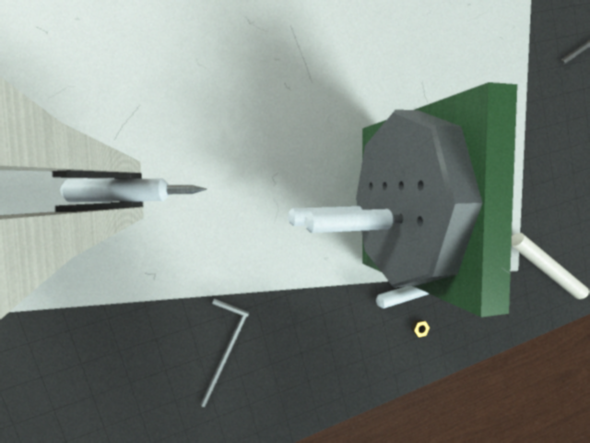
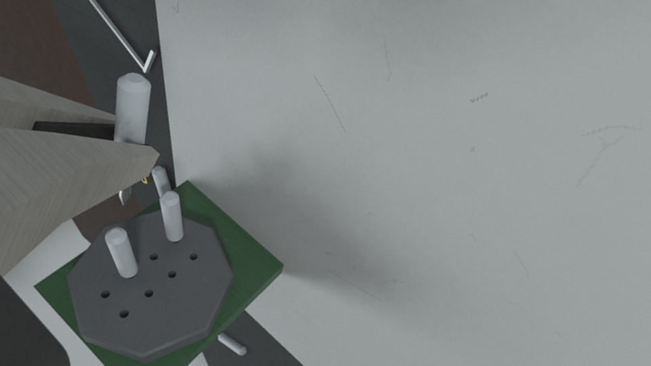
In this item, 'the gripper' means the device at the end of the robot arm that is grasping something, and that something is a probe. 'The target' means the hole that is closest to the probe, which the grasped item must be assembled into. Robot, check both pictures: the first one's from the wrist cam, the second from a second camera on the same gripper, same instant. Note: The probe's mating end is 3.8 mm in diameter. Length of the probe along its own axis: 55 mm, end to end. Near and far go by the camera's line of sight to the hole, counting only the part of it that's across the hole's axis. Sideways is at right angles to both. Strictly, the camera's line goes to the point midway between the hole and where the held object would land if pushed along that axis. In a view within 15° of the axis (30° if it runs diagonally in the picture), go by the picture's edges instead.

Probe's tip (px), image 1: (206, 189)
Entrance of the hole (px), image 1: (401, 185)
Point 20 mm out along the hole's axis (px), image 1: (360, 186)
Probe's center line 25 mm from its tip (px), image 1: (142, 190)
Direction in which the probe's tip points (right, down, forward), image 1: [1.00, -0.01, 0.01]
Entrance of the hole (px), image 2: (148, 293)
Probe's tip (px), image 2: (123, 204)
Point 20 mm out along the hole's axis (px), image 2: (144, 277)
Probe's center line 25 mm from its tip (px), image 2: (128, 155)
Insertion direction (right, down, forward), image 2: [-0.20, 0.57, 0.79]
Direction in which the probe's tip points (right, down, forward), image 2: [-0.35, 0.69, 0.63]
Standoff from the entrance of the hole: 85 mm
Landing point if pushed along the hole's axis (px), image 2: (150, 291)
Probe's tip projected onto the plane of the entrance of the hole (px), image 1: (399, 186)
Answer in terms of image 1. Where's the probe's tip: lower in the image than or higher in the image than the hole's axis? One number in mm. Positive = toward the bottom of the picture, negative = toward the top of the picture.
0
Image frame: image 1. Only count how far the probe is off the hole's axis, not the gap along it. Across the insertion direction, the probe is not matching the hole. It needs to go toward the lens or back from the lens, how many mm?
Toward the lens, 1 mm.
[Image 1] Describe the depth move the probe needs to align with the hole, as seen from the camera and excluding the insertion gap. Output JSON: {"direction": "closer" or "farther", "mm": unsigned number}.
{"direction": "closer", "mm": 1}
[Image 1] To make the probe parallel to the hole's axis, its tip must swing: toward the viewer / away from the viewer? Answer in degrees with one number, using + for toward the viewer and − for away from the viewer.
-14
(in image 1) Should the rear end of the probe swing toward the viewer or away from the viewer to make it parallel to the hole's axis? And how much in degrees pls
14 degrees toward
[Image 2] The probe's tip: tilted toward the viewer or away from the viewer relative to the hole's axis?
Toward
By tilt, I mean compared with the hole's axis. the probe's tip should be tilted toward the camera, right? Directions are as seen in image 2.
no
